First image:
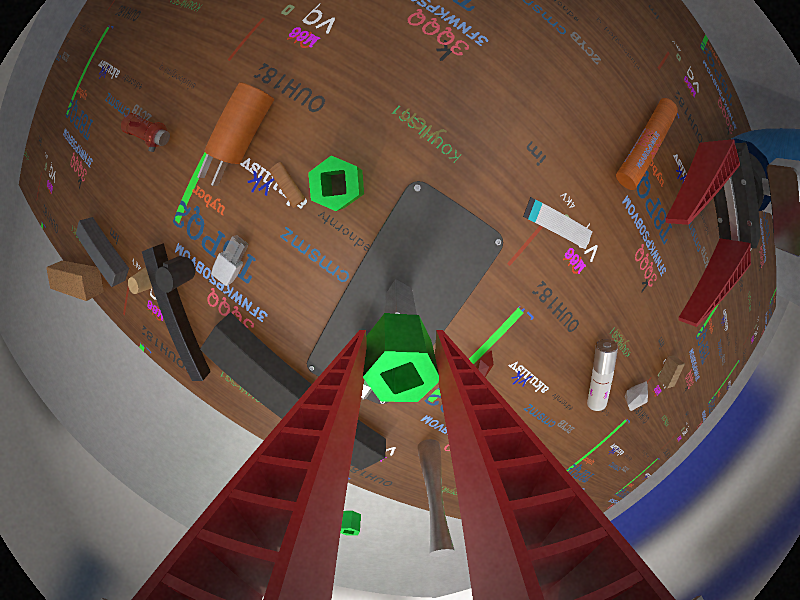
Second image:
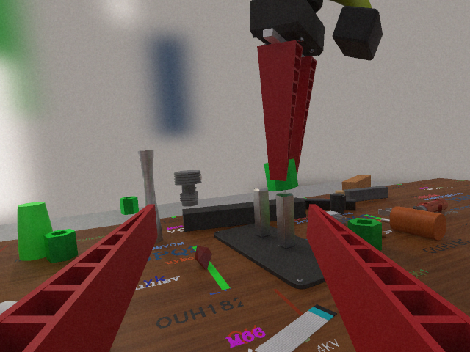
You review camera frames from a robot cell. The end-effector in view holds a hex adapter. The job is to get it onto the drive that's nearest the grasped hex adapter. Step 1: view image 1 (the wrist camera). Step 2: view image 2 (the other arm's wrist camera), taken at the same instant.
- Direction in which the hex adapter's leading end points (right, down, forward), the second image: [0.16, 0.98, 0.08]
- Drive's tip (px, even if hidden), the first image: [400, 330]
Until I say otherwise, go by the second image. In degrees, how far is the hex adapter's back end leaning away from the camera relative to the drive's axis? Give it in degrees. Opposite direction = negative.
0
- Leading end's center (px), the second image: [283, 188]
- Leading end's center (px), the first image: [398, 338]
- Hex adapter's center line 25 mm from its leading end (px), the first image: [402, 375]
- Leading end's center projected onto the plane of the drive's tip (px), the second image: [283, 192]
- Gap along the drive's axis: 5 mm
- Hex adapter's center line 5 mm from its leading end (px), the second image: [282, 183]
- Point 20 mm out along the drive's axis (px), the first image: [402, 353]
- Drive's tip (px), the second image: [284, 193]
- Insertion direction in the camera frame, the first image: [-0.02, -0.37, 0.93]
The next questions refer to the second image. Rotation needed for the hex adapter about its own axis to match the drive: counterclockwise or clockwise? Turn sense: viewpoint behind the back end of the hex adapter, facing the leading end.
Counterclockwise
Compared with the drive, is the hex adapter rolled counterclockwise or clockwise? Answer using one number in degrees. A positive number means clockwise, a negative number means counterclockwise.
34
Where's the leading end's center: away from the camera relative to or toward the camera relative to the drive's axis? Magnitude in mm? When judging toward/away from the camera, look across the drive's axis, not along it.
Away, 2 mm
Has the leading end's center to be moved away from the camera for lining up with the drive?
No
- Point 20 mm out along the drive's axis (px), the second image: [283, 172]
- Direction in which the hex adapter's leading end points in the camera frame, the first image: [-0.05, -0.46, 0.89]
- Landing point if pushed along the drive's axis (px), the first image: [398, 333]
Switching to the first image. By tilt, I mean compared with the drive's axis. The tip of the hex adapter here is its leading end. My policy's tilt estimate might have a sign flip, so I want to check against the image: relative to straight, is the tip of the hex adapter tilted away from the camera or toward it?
The tip is tilted toward the camera.
